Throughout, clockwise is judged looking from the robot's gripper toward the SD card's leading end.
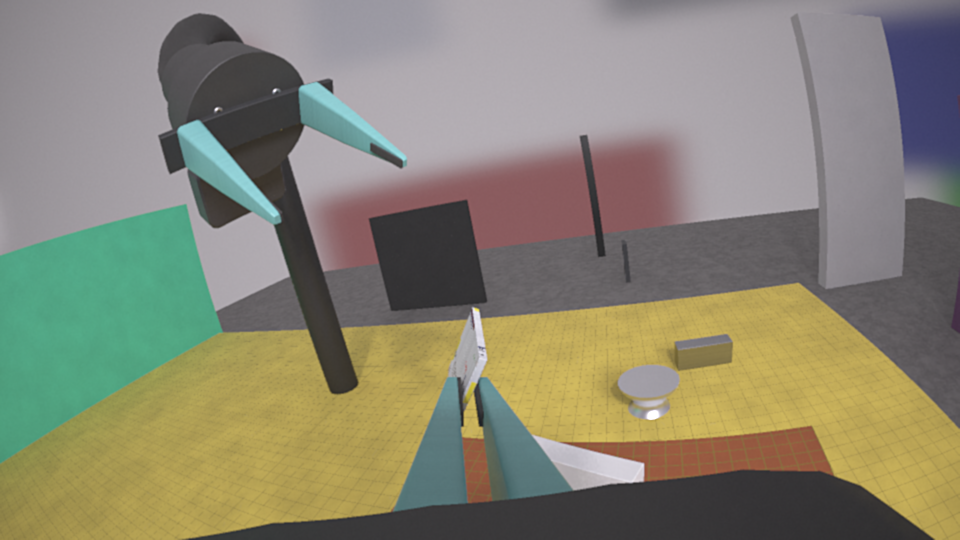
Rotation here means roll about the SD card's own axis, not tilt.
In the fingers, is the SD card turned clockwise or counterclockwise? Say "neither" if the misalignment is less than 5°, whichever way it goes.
Clockwise
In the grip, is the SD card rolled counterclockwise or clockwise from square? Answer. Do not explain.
Clockwise
